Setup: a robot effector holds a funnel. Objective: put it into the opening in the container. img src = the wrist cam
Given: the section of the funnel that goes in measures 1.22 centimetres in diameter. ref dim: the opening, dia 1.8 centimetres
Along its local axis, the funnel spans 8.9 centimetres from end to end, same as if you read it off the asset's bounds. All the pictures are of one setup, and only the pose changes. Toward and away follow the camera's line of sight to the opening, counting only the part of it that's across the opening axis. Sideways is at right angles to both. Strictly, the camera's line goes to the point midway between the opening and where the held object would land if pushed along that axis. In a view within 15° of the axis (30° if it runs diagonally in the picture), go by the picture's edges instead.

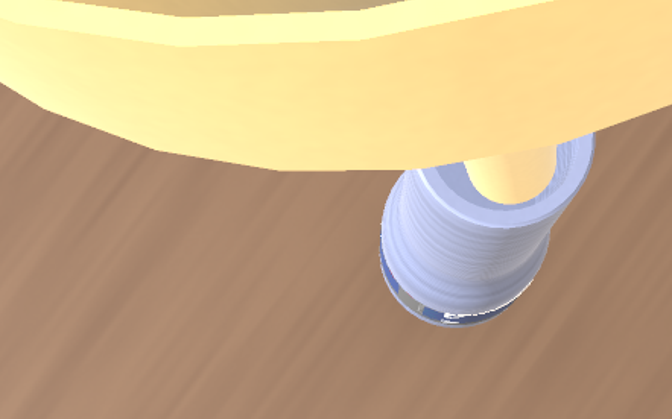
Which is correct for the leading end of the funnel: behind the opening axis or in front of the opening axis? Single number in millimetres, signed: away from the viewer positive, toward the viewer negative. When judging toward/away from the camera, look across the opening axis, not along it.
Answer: -5.4
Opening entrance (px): x=503, y=136
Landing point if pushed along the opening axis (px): x=501, y=183
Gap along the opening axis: 8.8 mm

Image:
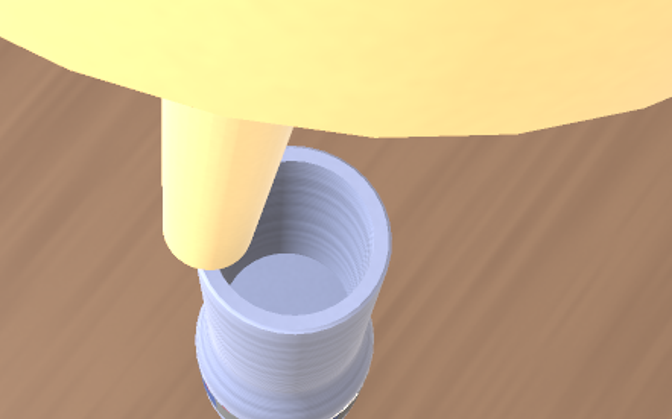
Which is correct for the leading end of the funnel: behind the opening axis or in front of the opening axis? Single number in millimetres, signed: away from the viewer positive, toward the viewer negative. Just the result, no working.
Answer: 1.0
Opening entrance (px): x=293, y=237
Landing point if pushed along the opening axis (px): x=208, y=230
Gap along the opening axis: 0.7 mm

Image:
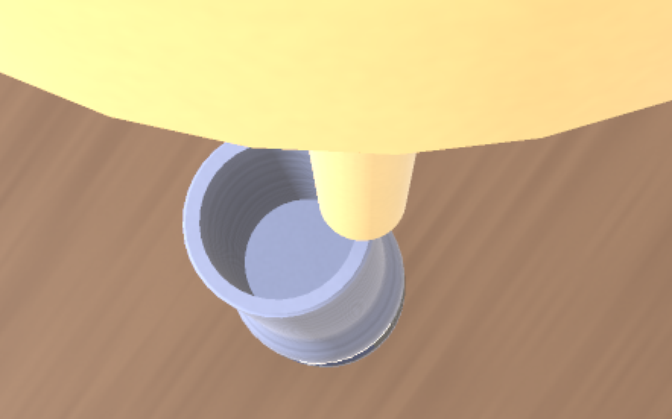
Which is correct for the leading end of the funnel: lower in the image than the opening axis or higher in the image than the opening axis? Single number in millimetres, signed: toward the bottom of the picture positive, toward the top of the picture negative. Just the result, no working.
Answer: -2.1
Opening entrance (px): x=277, y=220
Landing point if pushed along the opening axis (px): x=363, y=201
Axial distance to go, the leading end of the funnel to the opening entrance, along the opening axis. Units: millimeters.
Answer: Can't tell exactly when looking along the axis: about 0 to 11 mm. A look from the side would settle it.

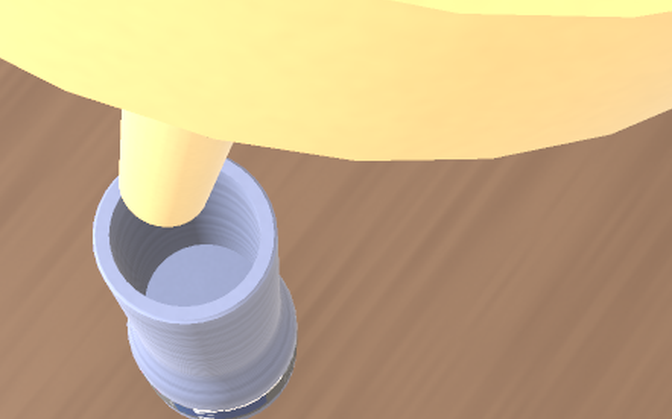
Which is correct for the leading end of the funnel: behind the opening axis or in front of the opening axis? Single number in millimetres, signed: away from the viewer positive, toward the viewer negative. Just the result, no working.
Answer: 2.1
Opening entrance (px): x=185, y=233
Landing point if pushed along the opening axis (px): x=175, y=218
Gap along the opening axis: 11.4 mm

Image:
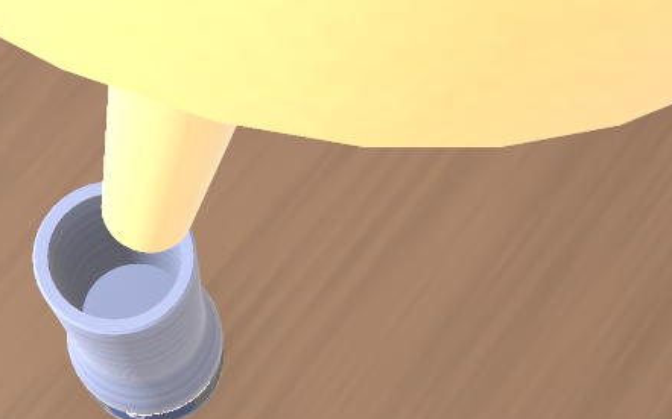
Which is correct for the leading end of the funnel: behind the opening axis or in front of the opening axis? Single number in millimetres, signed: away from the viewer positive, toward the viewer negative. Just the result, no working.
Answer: -6.6
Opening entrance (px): x=115, y=255
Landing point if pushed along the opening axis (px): x=167, y=289
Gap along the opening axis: 30.5 mm

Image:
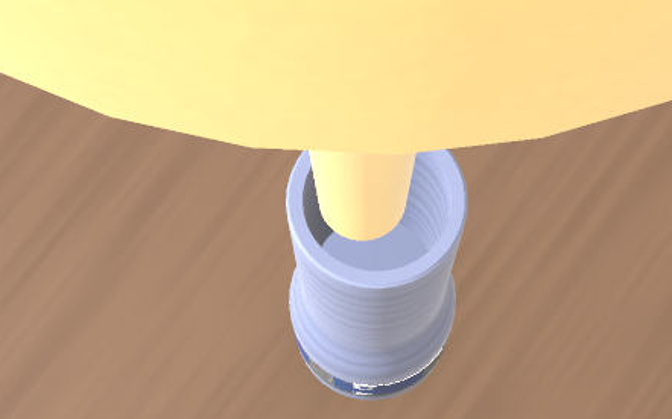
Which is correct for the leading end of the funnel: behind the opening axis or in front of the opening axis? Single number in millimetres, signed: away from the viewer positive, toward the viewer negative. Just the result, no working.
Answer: -3.5
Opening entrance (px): x=376, y=199
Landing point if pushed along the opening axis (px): x=362, y=226
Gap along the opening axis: 9.4 mm

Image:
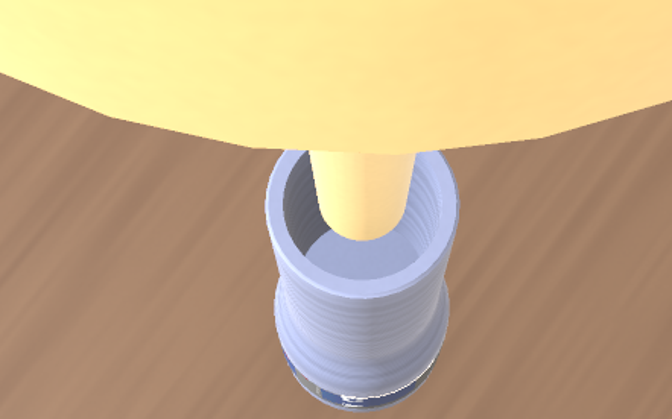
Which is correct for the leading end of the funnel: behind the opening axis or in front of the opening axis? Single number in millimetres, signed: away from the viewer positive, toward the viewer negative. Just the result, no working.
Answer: 0.0
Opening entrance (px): x=362, y=203
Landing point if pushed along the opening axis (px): x=362, y=203
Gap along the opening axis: 1.4 mm

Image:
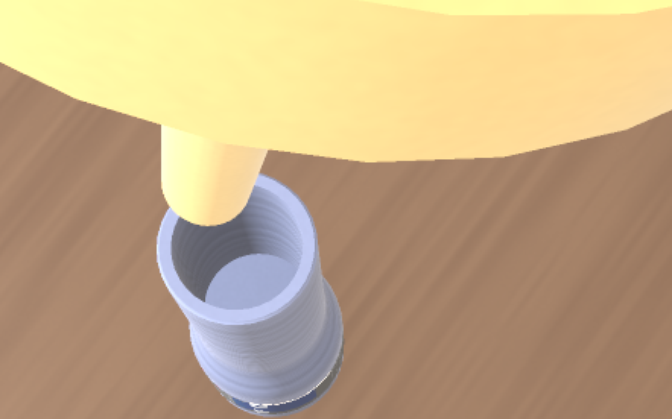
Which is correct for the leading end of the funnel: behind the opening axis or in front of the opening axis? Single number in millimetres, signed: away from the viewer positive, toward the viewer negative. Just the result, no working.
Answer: -1.7
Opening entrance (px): x=236, y=245
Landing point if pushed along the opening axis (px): x=235, y=259
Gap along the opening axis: 27.8 mm
